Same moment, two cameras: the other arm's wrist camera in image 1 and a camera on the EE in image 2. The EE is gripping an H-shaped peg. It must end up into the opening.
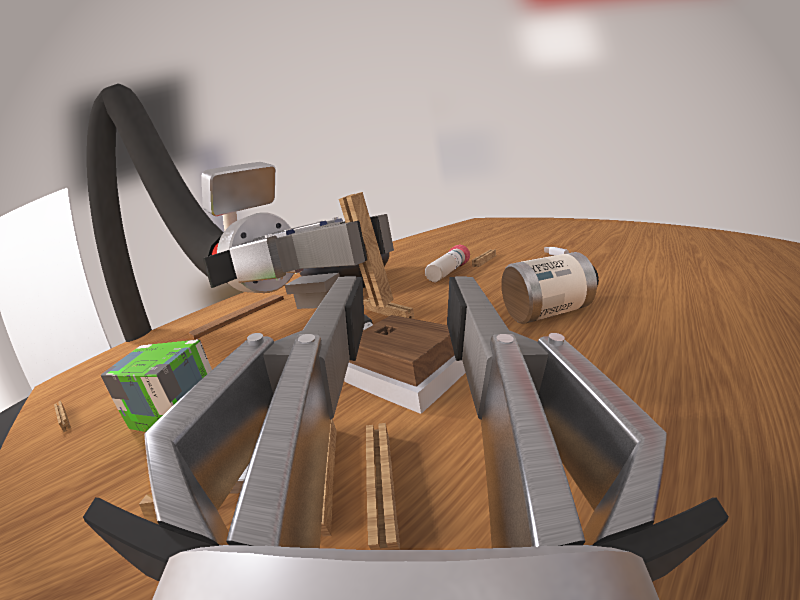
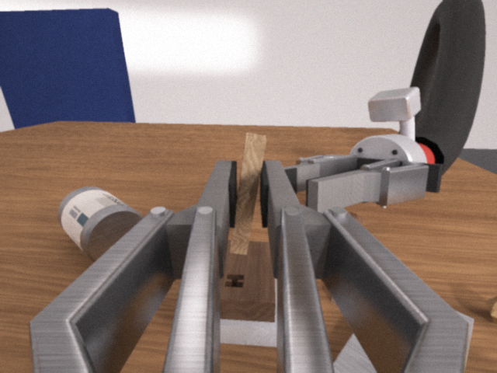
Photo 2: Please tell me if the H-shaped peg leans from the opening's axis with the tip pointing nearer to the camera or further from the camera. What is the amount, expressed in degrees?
further, 1°
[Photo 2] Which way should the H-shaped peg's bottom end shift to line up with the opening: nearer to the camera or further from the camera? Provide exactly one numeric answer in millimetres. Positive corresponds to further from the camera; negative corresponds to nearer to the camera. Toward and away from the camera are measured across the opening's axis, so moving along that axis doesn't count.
-3.6
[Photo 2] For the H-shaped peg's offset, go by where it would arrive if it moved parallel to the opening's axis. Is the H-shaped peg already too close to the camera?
No
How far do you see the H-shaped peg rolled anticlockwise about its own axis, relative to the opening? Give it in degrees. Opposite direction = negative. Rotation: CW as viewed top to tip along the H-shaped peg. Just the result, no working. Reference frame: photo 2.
4
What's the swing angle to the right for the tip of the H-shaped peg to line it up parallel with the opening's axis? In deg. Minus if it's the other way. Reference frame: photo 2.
8
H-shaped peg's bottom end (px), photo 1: (382, 302)
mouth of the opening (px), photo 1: (386, 329)
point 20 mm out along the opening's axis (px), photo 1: (380, 300)
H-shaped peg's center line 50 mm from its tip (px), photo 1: (358, 223)
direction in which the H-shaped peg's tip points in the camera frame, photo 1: [0.24, 0.87, 0.44]
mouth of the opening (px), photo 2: (234, 280)
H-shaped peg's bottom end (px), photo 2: (238, 248)
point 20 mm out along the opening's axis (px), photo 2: (233, 252)
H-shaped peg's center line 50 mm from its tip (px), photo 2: (251, 168)
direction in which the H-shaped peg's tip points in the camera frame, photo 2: [-0.14, 0.91, 0.39]
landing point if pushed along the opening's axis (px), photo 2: (238, 275)
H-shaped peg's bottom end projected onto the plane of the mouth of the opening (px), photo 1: (388, 332)
